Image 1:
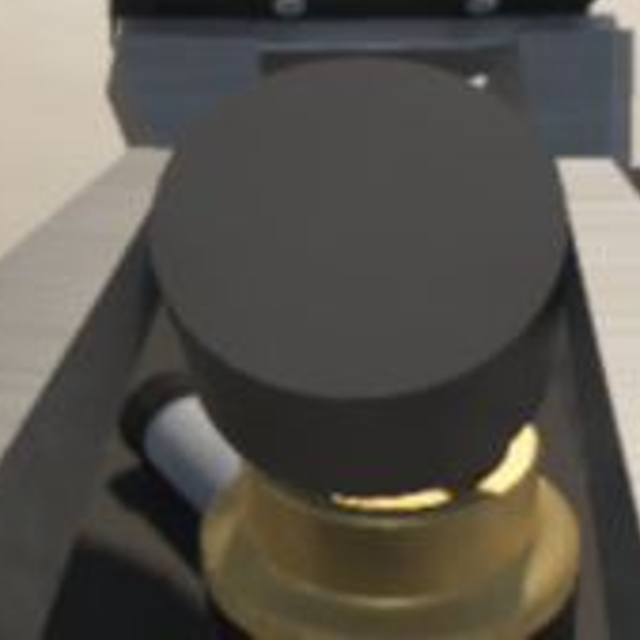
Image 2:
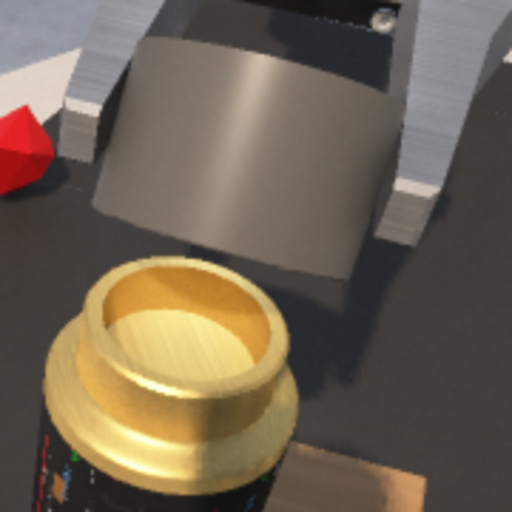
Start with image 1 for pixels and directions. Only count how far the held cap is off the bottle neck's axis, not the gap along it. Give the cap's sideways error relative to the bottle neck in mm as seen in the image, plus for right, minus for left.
-1.8 mm
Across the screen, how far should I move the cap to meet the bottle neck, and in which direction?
1.8 mm to the right
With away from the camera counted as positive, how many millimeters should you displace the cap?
1.8 mm
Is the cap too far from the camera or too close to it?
Too close to the camera, by 1.8 mm.
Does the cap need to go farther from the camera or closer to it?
Farther from the camera, by 1.8 mm.
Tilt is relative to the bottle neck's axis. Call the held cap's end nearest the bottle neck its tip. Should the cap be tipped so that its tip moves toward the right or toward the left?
Its tip should move toward the left.
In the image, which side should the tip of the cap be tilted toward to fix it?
Left
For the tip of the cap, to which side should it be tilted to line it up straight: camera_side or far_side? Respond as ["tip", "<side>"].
["tip", "camera_side"]
